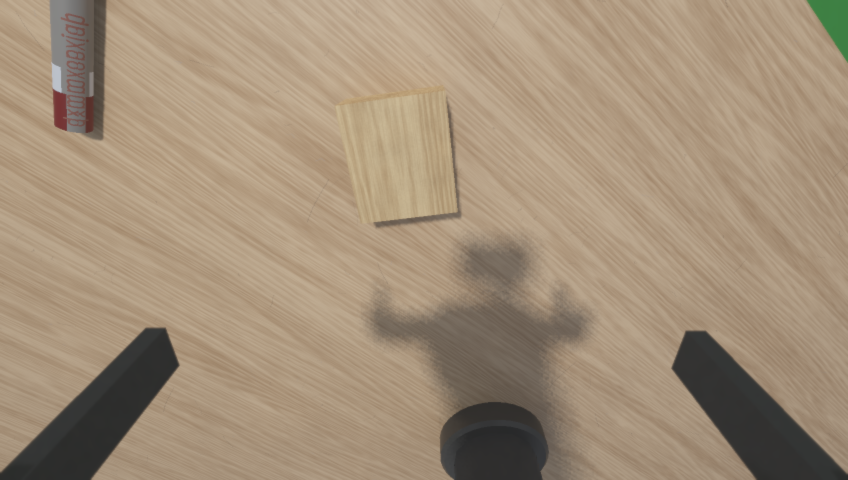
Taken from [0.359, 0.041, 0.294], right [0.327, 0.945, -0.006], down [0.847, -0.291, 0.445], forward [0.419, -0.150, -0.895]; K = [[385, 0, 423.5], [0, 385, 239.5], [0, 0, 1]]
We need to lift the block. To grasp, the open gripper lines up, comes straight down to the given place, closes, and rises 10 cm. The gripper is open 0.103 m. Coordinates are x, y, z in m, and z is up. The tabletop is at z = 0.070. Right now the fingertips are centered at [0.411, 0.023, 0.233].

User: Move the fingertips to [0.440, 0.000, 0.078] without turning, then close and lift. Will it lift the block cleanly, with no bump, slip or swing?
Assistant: No.

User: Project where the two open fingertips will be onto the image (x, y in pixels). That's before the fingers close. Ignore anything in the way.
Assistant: [320, 213] and [490, 214]

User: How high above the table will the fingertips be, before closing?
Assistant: 0.008 m
